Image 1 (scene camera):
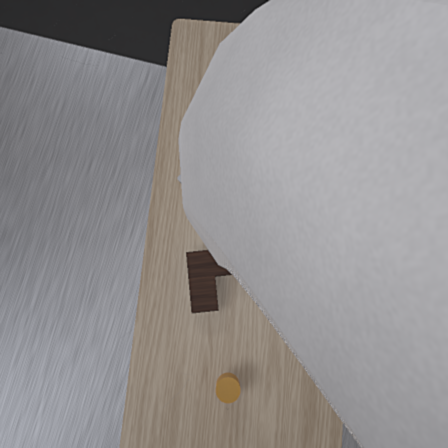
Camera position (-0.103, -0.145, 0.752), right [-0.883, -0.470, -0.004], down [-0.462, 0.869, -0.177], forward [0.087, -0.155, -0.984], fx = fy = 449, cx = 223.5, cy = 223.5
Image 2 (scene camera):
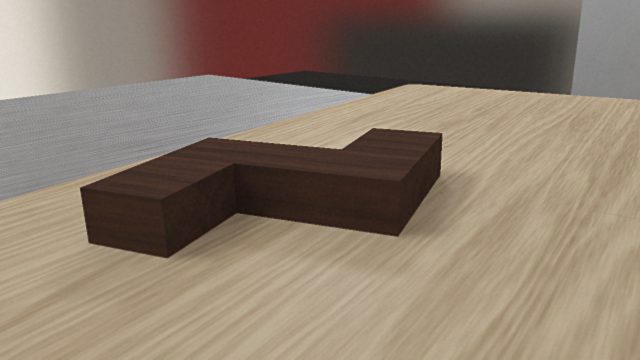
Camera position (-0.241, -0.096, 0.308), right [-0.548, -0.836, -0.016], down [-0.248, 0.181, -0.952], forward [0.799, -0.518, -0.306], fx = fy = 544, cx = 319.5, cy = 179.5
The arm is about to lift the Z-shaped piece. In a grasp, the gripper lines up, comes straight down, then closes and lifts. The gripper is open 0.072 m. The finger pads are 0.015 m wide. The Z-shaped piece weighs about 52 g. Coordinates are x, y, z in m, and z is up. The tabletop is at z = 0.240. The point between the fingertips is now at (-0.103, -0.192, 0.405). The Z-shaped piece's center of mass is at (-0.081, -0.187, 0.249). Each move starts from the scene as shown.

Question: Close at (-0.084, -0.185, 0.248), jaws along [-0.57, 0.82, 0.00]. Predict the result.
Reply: It's held firmly, and lifts cleanly.

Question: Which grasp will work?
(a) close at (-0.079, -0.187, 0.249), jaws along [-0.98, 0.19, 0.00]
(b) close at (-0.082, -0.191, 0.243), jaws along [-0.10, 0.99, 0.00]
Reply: (a)

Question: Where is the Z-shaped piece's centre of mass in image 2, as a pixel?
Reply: (290, 180)

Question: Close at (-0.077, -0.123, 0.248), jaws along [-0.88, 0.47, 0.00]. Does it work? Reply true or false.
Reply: false

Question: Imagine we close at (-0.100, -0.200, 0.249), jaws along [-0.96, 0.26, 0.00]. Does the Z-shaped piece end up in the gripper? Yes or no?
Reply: Yes

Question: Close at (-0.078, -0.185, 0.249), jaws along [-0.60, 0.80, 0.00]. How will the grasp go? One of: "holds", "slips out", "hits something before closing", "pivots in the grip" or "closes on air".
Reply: holds

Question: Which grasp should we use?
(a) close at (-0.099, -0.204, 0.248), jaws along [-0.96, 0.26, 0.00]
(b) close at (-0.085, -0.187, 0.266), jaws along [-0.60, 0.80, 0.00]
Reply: (a)

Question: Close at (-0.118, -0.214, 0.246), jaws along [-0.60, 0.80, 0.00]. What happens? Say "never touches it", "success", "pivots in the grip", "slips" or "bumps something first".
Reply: bumps something first

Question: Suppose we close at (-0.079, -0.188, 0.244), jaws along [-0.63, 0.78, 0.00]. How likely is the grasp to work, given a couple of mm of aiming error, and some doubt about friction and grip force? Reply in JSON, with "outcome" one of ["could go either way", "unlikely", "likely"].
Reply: {"outcome": "likely"}
